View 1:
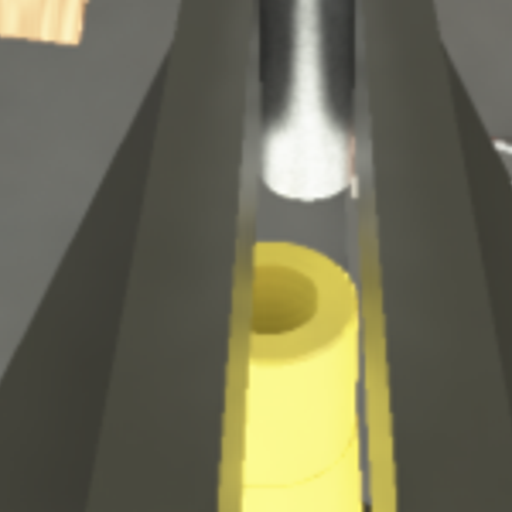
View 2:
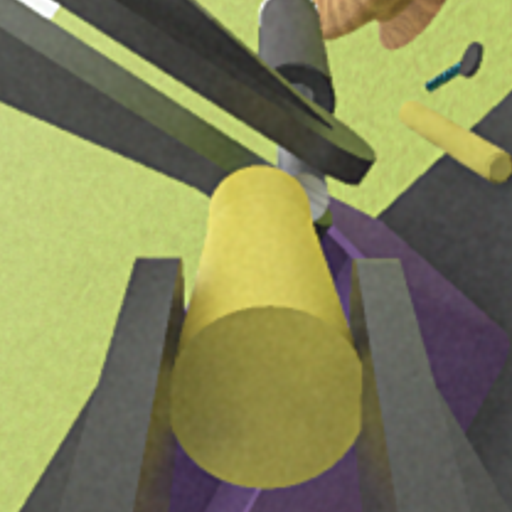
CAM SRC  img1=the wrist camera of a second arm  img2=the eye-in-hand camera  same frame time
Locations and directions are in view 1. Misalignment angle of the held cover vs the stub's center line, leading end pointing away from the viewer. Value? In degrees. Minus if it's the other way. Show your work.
Leading end at (269, 298)
10 mm back along its center line: (267, 401)
If it were straight, that would be at (270, 404)
The difference has a component of 3.7 px away from the viewer
At about 8.97 px/mm, that's 3.7 / 8.97 = 0.4 mm
Its tail end leans asin(0.4 / 10) = 2° that way, so its leading end points toward the viewer
Answer: -2

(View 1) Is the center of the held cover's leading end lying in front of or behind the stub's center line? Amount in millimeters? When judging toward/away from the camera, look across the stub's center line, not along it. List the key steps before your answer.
View 1: leading end at (269, 298), stub at (307, 170)
View 2: leading end at (259, 213), stub at (302, 198)
Let g be the gap along the axis, d the offset away from view 1's camera, and s the offset to the right in view 1
s ≈ -3.1 mm
In view 1 it looks 9.5 mm out along the axis: 0.83 g - 0.57 d - 0.01 s = 9.5
In view 2 it looks 1.6 mm out along the axis: 0.3 g + 0.59 d - 0.75 s = 1.6
Solving: g = 7.8 mm, d = -5.2 mm
Answer: in front, 5.2 mm

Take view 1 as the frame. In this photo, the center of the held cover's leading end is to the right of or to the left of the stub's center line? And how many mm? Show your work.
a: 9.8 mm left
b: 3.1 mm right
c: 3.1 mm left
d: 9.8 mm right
Leading end at (269, 298), stub at (307, 170)
Gap along the axis ≈ 7.9 mm
Pushed straight on, it lands at (268, 211)
Its miss has a component of 39.5 px to the left
Scale that way ≈ 12.8 px/mm
Offset = 39.5 / 12.8 = 3.1 mm
Answer: c

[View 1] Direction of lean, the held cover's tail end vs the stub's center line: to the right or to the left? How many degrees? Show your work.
Leading end at (269, 298)
10 mm back along its center line: (267, 401)
If it were straight, that would be at (270, 404)
The difference has a component of 2.4 px to the left
At about 12.56 px/mm, that's 2.4 / 12.56 = 0.2 mm
Its tail end leans asin(0.2 / 10) = 1° that way, so its leading end points to the right
Answer: left, 1 degree

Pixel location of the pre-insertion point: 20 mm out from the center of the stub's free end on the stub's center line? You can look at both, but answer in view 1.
(308, 380)

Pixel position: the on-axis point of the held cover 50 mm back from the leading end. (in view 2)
(267, 389)

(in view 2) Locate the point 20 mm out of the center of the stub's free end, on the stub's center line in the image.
(306, 245)

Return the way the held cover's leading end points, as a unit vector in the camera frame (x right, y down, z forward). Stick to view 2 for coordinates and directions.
[-0.05, -0.23, 0.97]

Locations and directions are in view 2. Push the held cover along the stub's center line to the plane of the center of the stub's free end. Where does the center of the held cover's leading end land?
(260, 196)

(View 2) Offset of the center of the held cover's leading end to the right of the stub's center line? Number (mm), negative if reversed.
-6.1

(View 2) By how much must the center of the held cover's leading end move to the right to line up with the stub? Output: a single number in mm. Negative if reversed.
6.1

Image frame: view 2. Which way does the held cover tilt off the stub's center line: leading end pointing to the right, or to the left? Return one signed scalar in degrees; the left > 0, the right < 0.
1

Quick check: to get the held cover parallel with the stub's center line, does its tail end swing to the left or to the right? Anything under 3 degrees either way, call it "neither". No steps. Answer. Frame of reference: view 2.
neither
